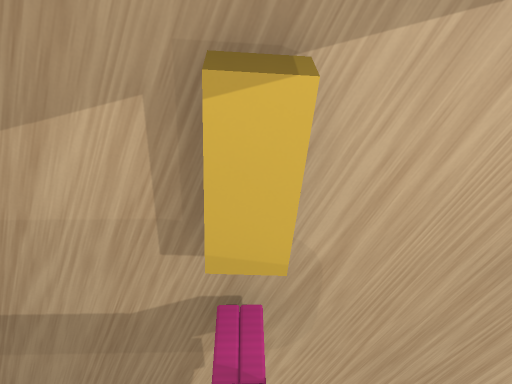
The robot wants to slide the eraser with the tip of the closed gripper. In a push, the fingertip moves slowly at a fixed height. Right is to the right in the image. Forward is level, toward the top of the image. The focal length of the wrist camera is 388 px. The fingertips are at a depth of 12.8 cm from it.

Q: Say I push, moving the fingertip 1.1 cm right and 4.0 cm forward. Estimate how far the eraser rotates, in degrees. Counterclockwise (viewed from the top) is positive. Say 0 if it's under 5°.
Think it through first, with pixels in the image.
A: The push goes from [240, 319] to [277, 228].
In the image, it goes mostly up.
The center of mass is at [252, 177].
The push's line passes right of the center of mass.
Pushing up, right of the center of mass, turns it counterclockwise.
Answer: 8

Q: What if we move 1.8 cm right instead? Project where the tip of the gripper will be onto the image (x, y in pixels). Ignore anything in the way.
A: [295, 318]
